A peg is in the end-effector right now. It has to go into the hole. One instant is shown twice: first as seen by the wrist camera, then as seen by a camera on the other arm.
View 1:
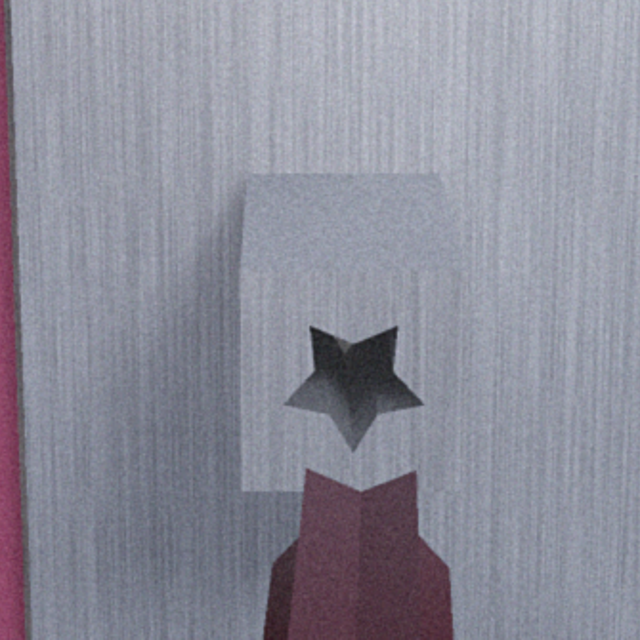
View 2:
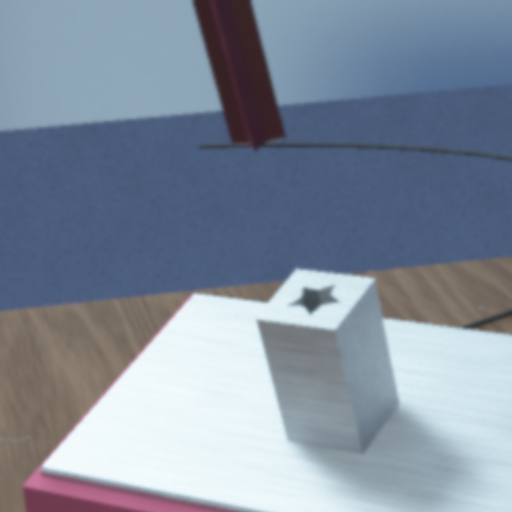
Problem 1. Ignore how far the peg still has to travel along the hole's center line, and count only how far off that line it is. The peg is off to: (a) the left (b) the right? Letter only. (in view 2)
a

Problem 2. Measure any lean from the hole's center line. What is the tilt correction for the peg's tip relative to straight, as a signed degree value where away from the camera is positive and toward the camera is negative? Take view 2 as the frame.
-3°

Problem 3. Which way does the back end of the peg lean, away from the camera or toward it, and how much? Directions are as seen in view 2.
Toward the camera, 3 degrees.

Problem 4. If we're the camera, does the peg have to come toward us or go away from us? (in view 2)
toward us
